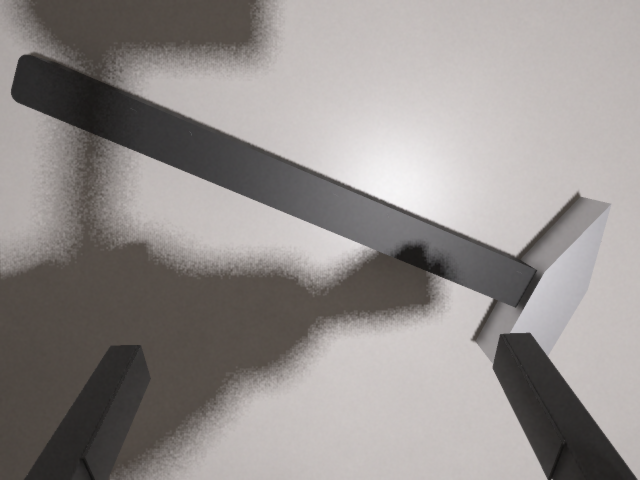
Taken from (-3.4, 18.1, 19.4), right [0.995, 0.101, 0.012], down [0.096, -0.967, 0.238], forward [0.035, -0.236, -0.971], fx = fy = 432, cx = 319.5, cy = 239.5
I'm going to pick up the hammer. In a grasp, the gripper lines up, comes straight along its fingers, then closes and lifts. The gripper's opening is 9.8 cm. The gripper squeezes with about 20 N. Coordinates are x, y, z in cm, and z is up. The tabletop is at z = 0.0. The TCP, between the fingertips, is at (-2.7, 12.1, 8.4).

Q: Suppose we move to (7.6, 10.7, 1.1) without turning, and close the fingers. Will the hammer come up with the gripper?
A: Yes.
